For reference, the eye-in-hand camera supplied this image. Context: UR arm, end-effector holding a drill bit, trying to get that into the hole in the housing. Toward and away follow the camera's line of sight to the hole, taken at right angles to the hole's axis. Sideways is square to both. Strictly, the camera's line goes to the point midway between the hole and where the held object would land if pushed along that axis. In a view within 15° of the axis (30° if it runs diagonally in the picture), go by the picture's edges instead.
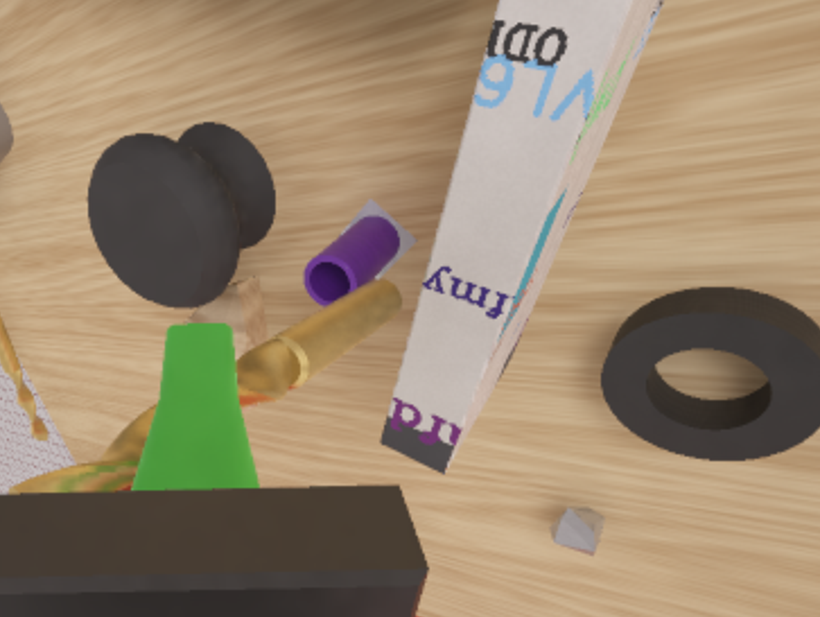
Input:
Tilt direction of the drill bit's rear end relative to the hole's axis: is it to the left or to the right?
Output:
Left
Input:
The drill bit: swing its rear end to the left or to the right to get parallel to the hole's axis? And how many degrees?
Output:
Right, 8 degrees
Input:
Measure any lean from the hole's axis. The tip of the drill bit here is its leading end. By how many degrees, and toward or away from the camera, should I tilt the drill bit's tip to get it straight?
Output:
6 degrees, toward the camera.
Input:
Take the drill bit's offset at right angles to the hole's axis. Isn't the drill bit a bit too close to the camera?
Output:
Yes
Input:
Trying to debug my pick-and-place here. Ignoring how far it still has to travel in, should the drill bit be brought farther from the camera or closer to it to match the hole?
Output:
Farther
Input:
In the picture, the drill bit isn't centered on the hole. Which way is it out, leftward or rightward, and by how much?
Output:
Rightward, 14.0 mm
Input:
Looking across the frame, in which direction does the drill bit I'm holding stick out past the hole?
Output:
To the right.
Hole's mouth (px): [329, 282]
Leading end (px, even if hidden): [382, 299]
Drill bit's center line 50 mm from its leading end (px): [289, 359]
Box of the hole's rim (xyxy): [309, 262, 349, 302]
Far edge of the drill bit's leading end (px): [370, 310]
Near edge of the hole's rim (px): [342, 268]
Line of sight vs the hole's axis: 35 degrees
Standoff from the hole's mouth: 1.9 mm
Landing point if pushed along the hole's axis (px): [384, 296]
